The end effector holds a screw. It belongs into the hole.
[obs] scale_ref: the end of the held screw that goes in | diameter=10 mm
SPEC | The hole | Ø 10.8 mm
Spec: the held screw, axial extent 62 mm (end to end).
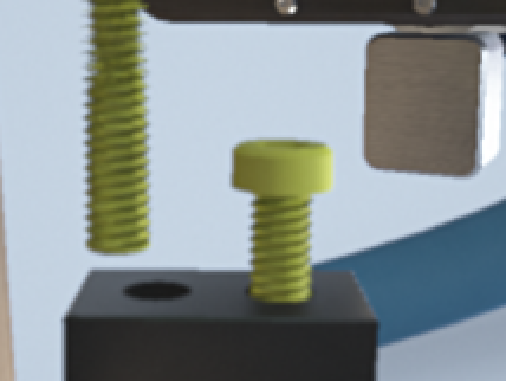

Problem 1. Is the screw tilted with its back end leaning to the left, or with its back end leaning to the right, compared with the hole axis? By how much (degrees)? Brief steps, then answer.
Leading end at x=118, y=247
30 mm back along its center line: x=115, y=42
If it were straight, that would be at x=117, y=42
The difference has a component of 1.4 px to the left
At about 7.07 px/mm, that's 1.4 / 7.07 = 0.2 mm
Its back end leans asin(0.2 / 30) = 0° that way
Answer: 0°

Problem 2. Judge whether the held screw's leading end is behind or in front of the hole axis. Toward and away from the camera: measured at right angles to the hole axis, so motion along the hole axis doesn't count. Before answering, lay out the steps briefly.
Leading end at x=118, y=247, hole at x=157, y=290
Gap along the axis ≈ 8.1 mm
Pushed straight in, it lands at x=118, y=300
Its miss has a component of 9.5 px toward the viewer
Scale that way ≈ 1.95 px/mm
Offset = 9.5 / 1.95 = 4.9 mm
Answer: In front
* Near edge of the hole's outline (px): x=157, y=301
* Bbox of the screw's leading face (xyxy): [85, 239, 150, 256]
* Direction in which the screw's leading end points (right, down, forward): [-0.01, 0.99, 0.16]
